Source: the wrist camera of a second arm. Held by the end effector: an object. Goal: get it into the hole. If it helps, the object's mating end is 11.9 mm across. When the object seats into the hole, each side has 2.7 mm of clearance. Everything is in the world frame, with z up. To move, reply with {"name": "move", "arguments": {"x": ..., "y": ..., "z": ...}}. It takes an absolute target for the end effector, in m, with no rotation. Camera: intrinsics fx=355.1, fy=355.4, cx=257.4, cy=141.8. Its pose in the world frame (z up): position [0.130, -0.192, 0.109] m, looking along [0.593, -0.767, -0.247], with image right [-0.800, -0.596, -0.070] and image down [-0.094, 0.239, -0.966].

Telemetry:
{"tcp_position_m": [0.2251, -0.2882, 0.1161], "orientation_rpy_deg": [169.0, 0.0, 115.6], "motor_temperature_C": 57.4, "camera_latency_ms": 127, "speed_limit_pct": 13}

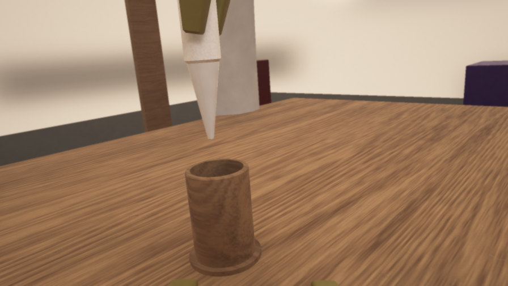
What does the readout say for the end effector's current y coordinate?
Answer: -0.2882

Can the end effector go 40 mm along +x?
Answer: {"name": "move", "arguments": {"x": 0.2651, "y": -0.2882, "z": 0.1161}}
